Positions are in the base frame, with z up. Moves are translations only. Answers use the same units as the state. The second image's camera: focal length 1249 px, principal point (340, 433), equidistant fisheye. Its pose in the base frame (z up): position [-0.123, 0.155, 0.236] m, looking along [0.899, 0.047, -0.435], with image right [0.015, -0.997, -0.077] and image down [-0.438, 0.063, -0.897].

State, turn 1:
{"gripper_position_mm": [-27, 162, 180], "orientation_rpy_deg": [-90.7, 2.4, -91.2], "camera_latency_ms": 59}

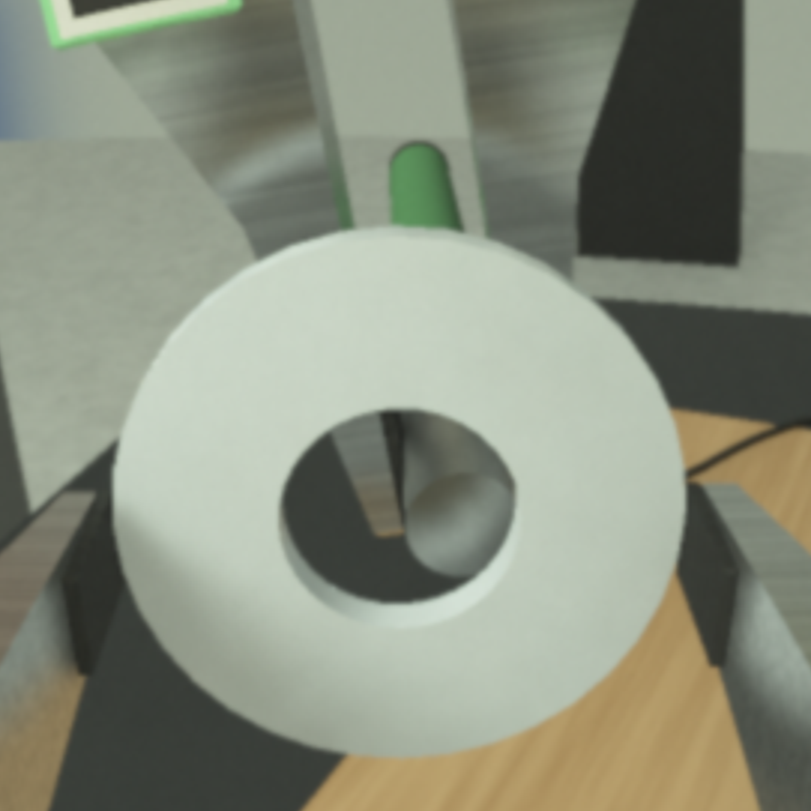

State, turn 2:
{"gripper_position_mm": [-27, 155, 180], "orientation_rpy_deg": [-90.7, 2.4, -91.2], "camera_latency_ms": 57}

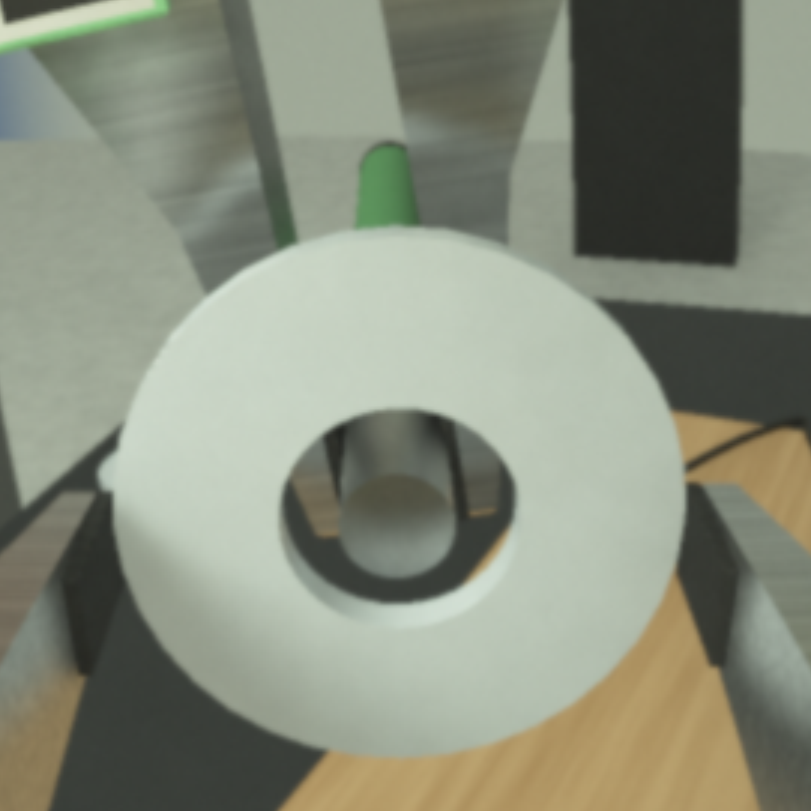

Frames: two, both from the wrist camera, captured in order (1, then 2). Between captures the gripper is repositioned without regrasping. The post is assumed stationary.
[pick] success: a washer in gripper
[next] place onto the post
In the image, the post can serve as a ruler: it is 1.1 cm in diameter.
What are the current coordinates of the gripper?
[-27, 155, 180]
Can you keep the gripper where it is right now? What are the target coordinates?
[-27, 155, 180]
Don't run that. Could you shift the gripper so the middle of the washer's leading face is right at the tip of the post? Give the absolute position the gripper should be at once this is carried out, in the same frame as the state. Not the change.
[-24, 155, 176]
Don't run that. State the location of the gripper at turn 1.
[-27, 162, 180]
